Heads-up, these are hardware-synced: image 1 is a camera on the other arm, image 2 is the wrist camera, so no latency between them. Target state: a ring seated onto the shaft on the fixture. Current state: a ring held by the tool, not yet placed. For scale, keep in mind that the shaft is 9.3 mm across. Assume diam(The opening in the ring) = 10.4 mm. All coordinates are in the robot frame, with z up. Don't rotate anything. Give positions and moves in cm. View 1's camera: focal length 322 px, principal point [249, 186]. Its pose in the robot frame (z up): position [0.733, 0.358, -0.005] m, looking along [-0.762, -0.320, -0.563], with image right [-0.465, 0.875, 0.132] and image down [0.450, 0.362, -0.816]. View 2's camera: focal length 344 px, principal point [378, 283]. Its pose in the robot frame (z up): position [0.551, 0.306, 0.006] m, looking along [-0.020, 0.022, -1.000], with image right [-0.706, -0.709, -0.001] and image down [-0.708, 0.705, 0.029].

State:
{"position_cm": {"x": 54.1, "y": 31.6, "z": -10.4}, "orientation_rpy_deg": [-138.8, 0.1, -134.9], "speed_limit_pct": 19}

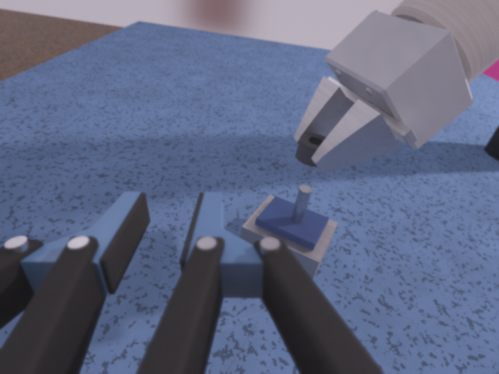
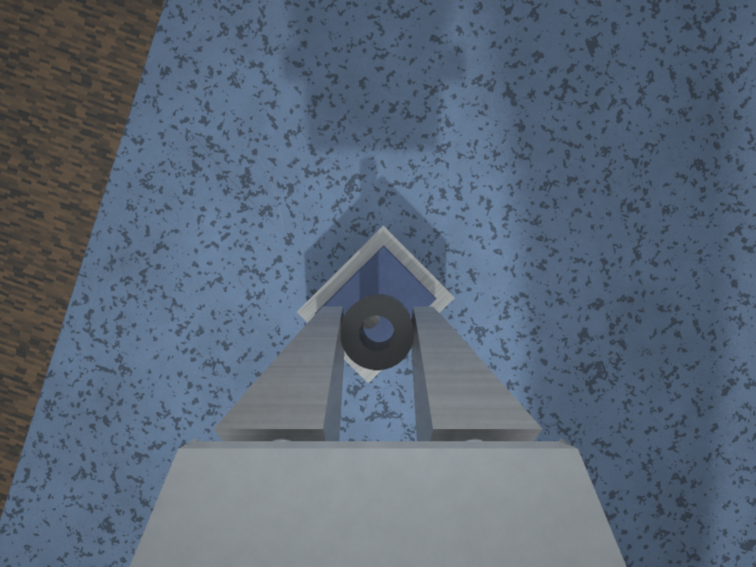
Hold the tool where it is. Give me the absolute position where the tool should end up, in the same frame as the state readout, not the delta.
{"x": 54.1, "y": 31.6, "z": -10.4}
